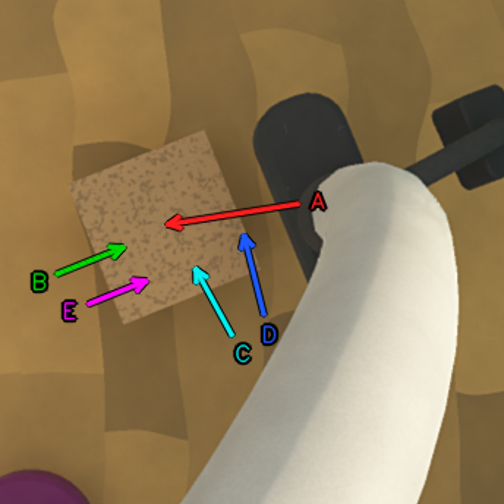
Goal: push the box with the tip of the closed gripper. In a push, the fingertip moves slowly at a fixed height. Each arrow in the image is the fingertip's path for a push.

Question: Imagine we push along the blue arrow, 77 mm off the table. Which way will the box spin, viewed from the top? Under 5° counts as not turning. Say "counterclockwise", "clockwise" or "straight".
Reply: counterclockwise
